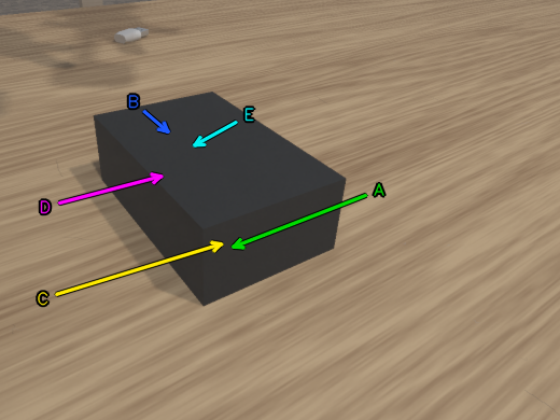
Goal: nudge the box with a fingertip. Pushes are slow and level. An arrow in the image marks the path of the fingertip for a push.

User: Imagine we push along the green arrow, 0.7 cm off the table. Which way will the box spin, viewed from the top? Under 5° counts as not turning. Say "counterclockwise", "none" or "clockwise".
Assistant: clockwise
